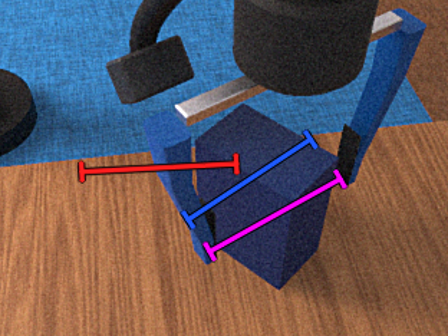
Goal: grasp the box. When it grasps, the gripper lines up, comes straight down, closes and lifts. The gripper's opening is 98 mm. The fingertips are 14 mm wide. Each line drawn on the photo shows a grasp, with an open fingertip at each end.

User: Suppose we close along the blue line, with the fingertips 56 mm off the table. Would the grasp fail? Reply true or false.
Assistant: false
